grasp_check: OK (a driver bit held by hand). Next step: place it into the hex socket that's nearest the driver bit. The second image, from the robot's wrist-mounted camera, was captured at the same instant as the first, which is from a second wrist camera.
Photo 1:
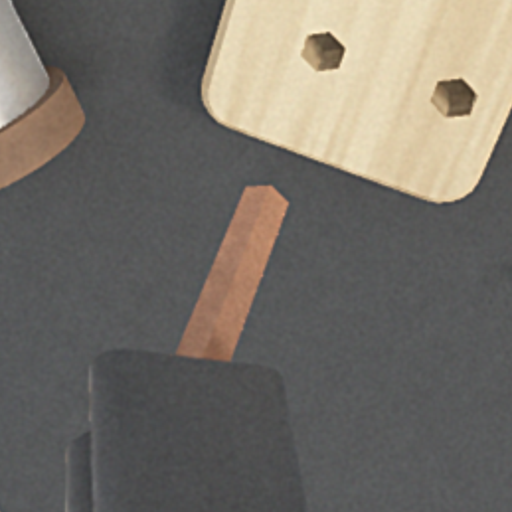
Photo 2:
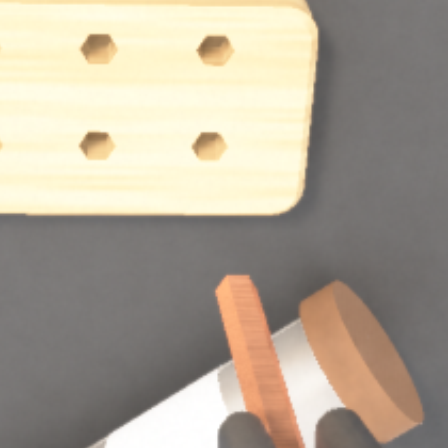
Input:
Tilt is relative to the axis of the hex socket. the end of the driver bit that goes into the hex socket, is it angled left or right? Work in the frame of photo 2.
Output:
left
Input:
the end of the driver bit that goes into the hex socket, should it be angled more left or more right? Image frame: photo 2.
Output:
right
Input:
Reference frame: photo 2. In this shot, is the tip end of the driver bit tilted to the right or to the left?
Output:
It's tilted to the left.
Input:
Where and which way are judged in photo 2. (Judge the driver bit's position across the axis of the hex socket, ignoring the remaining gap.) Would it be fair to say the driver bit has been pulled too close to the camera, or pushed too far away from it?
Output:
pulled
